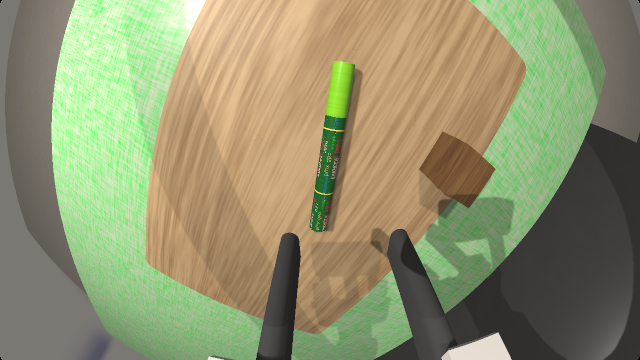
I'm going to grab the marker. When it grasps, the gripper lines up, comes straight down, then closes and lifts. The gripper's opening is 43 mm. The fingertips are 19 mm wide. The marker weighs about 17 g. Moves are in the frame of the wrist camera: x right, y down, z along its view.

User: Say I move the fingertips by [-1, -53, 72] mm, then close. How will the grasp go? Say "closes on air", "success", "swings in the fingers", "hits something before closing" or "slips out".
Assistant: success

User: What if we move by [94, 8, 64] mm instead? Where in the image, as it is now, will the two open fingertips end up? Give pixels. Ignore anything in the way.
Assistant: [423, 228] and [464, 223]

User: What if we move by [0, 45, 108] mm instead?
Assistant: [310, 259] and [354, 257]

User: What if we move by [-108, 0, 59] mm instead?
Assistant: [180, 218] and [224, 220]

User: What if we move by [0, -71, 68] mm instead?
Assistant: [307, 130] and [362, 129]
